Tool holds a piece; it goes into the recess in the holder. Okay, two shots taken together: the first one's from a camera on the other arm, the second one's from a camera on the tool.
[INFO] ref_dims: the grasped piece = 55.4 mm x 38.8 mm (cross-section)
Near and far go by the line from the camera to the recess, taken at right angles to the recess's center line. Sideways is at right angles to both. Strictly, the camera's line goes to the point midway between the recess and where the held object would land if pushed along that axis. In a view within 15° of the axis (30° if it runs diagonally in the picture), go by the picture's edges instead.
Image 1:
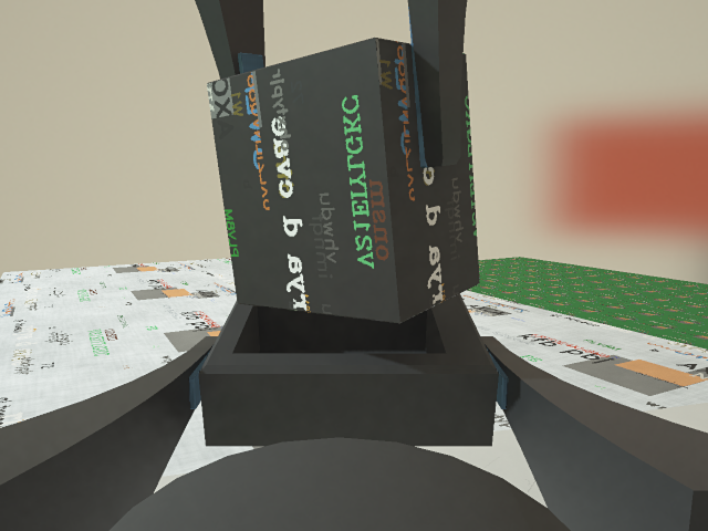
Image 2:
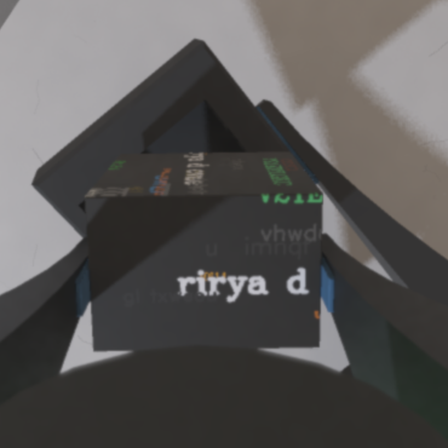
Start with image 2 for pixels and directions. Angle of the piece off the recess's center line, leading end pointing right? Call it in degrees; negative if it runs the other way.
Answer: 8
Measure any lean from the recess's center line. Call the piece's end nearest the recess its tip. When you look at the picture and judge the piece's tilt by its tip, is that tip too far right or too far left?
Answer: The tip is too far right.
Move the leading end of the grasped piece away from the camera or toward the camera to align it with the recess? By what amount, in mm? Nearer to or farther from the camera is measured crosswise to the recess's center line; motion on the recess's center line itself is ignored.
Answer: Toward, 5.6 mm
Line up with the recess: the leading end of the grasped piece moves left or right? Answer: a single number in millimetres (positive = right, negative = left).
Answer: -6.1
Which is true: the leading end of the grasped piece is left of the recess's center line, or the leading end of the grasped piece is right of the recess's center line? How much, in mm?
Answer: Right, 6.1 mm
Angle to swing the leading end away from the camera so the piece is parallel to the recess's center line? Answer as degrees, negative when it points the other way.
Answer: -7
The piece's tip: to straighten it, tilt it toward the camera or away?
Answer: Toward, by 7°.
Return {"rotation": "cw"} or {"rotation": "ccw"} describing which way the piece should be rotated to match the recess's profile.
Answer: {"rotation": "ccw"}
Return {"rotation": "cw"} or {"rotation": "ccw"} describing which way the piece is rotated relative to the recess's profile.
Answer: {"rotation": "cw"}
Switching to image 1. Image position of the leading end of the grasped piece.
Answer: (356, 294)
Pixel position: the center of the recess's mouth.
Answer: (340, 322)
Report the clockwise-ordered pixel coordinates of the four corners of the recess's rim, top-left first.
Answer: (256, 297), (427, 297), (446, 353), (232, 353)
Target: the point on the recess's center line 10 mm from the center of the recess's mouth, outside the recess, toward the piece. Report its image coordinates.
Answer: (340, 290)
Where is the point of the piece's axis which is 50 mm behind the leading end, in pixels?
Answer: (337, 108)
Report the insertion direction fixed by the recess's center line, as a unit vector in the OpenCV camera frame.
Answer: [0.00, 0.95, 0.32]
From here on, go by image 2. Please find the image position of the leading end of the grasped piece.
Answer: (206, 210)
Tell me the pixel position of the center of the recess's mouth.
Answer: (178, 194)
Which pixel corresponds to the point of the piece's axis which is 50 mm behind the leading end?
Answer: (205, 260)
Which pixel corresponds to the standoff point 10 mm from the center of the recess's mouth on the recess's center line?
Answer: (182, 202)
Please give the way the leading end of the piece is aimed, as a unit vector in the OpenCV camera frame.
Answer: [-0.02, -0.19, 0.98]
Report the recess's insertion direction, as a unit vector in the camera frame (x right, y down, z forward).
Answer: [-0.18, -0.24, 0.95]
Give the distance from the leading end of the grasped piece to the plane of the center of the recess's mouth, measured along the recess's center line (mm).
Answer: 11.6 mm
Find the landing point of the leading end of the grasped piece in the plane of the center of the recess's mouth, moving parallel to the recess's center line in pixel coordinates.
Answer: (200, 200)
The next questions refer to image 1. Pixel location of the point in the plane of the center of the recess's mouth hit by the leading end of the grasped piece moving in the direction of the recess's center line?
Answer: (356, 332)
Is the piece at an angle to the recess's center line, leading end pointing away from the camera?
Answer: No
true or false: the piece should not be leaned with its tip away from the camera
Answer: false
